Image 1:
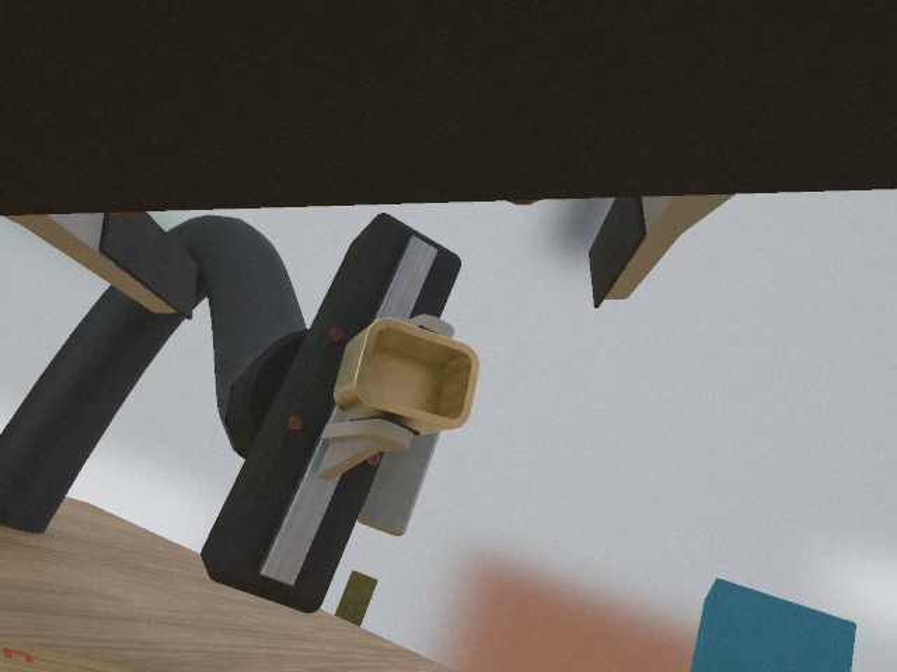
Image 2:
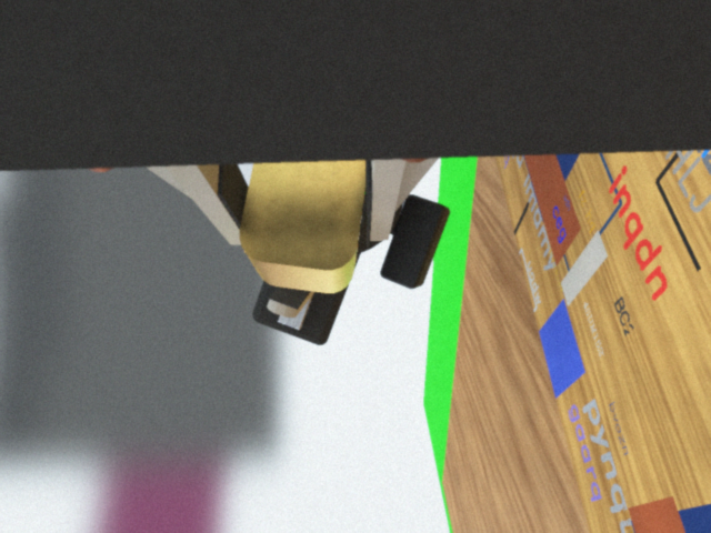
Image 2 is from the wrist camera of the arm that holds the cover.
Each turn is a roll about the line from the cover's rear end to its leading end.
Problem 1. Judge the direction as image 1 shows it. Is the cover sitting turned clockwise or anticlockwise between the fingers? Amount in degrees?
Anticlockwise, 9 deg

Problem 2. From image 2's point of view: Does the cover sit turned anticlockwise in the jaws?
No

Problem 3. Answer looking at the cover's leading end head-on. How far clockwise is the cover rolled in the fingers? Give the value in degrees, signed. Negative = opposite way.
-9
